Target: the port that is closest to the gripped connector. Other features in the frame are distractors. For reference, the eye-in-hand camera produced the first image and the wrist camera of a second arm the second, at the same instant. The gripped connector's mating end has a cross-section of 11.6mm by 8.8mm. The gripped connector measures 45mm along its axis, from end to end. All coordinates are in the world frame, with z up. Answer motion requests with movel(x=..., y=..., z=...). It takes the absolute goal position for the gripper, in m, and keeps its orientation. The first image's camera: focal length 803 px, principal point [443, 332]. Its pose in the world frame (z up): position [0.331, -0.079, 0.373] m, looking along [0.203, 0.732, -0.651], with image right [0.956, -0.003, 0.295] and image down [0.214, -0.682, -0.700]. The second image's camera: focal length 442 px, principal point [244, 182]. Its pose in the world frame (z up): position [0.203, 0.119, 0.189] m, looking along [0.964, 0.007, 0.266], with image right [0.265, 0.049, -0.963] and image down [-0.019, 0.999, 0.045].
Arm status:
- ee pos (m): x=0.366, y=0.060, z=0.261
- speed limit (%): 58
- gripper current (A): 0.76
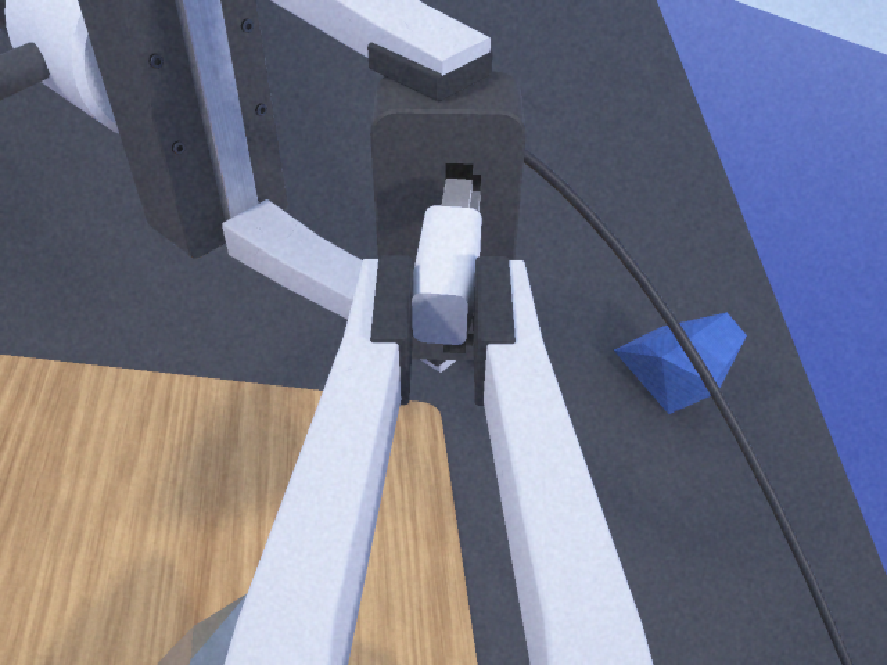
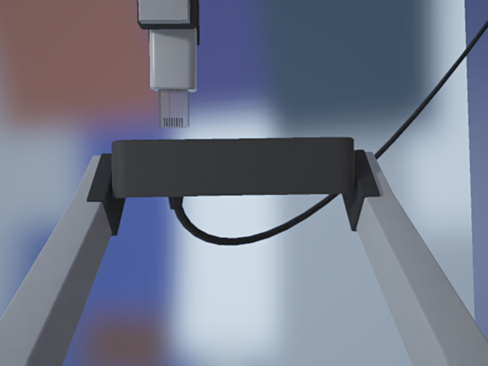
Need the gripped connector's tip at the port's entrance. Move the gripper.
movel(x=0.366, y=0.066, z=0.261)
